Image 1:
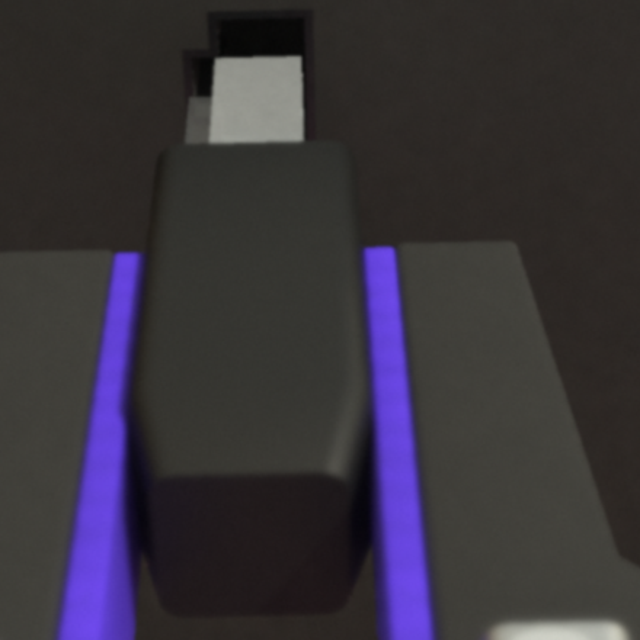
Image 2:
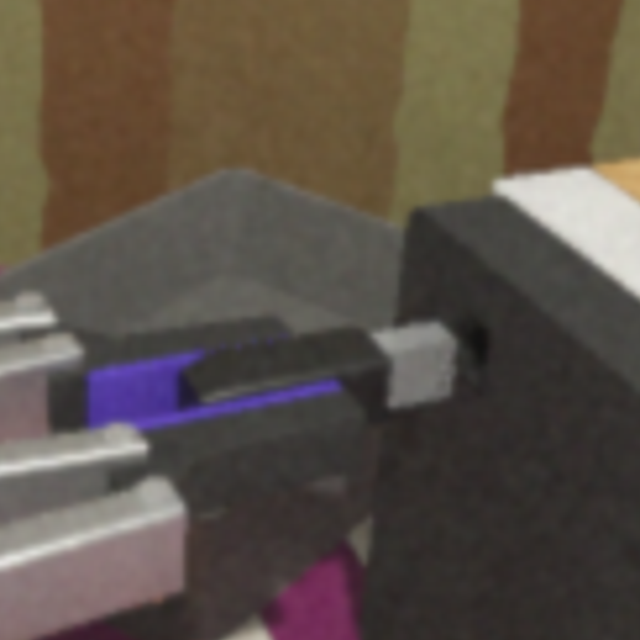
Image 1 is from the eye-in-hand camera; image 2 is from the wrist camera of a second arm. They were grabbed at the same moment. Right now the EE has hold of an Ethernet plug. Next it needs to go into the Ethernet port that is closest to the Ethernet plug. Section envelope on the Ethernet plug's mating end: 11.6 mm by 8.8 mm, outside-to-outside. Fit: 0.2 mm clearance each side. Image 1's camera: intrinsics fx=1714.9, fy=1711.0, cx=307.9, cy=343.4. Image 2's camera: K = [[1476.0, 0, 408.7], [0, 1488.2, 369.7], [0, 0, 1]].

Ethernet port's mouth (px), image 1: (263, 86)
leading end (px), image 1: (260, 122)
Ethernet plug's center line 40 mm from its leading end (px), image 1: (253, 441)
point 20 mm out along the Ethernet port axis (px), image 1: (260, 213)
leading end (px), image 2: (445, 358)
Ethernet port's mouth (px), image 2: (474, 352)
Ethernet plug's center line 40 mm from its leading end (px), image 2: (241, 399)
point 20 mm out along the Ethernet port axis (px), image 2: (378, 372)
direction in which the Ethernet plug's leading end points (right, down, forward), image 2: [0.86, -0.17, 0.47]
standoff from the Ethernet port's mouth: 6.2 mm
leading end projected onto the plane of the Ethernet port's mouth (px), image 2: (474, 352)
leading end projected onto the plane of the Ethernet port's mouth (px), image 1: (261, 86)
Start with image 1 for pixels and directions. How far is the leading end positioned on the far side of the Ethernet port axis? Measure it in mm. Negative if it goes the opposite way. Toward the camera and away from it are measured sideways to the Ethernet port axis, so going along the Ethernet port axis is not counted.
0.0
